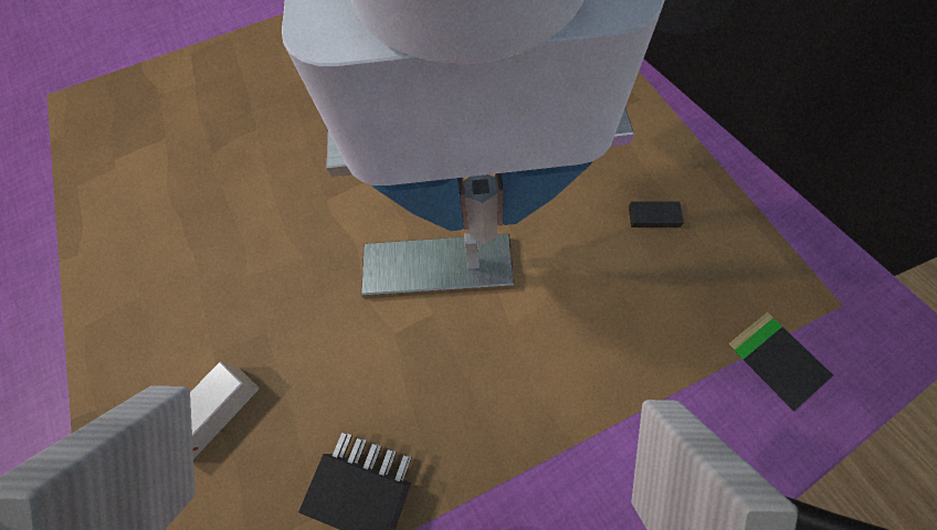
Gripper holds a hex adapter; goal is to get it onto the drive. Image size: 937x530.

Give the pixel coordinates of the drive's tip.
(470, 237)
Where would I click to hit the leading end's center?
(482, 230)
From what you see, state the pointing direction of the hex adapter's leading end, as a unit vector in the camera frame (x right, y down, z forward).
[0.04, 0.36, 0.93]
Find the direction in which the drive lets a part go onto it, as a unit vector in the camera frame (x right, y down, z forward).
[0.05, 0.40, 0.92]
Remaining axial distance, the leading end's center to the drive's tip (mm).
2.9 mm
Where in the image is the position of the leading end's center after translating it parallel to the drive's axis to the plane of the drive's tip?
(483, 233)
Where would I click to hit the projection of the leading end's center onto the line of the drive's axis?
(470, 234)
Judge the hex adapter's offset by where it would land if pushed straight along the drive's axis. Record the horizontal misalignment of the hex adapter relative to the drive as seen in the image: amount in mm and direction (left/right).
6.4 mm right
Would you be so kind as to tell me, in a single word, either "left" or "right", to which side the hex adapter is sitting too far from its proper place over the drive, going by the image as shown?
right
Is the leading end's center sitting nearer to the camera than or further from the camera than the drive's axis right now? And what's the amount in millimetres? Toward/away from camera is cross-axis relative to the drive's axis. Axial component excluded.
1.5 mm further
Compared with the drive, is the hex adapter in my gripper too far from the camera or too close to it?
It's too far from the camera.
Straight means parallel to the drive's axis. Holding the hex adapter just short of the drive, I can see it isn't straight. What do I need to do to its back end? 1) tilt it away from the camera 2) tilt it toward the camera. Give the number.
1
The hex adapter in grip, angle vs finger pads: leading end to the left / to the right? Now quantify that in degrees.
0.0 degrees
